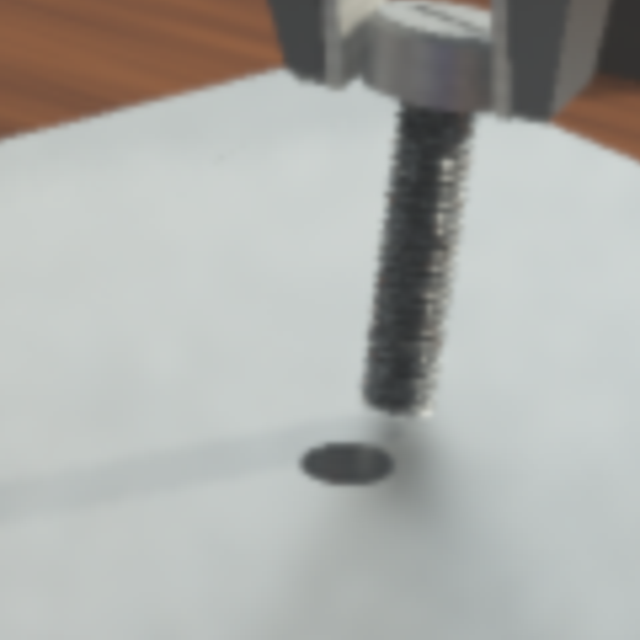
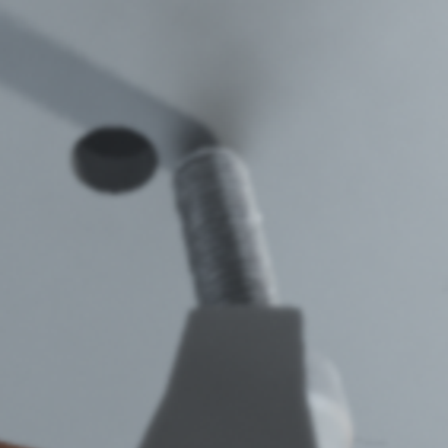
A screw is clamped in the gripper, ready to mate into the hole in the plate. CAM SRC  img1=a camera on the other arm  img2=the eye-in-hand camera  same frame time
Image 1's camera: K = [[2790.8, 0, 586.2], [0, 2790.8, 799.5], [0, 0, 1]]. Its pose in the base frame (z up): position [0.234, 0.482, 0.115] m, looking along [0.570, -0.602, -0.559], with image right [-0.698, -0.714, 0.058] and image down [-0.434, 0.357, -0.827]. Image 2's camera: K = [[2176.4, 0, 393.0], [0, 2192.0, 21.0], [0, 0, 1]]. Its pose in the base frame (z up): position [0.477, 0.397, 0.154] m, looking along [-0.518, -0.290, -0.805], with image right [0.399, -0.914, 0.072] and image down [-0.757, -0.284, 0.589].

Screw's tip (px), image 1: (396, 403)
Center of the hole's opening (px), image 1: (347, 463)
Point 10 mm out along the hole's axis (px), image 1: (349, 336)
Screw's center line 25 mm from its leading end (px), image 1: (444, 67)
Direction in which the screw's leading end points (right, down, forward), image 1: [-0.16, 0.88, 0.45]
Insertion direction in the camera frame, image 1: [-0.06, 0.83, 0.56]
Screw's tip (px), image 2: (208, 174)
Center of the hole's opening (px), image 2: (114, 160)
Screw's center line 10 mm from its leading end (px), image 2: (229, 265)
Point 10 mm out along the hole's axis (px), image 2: (110, 246)
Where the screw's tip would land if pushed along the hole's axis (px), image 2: (208, 160)
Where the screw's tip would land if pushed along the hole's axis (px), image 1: (396, 424)
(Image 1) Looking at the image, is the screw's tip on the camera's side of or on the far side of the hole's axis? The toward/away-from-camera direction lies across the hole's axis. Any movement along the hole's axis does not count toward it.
Far side
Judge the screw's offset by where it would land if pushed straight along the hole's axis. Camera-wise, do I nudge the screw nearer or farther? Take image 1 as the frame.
nearer
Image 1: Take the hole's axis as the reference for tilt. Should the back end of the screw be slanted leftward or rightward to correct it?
It should be slanted leftward.
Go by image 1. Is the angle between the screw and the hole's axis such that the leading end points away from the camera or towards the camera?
Towards
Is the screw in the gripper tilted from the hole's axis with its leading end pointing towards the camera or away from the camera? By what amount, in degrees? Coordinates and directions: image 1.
Towards, 6°
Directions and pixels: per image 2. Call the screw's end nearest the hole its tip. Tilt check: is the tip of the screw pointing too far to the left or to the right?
left
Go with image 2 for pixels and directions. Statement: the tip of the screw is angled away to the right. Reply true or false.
false
